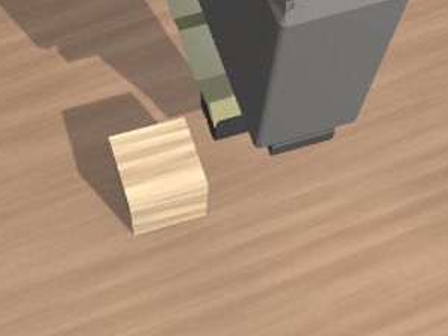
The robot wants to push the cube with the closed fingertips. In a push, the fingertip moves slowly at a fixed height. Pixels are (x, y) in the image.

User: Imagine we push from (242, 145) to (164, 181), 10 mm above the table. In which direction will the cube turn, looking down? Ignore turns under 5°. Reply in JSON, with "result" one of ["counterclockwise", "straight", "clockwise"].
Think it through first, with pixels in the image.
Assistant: In the image, it goes mostly left.
The center of mass is at (158, 177). Projected to the push's height, it's at (158, 182).
The push's line passes through the center of mass.
Pushing left, through the center of mass, slides it with almost no turn.
Answer: {"result": "straight"}
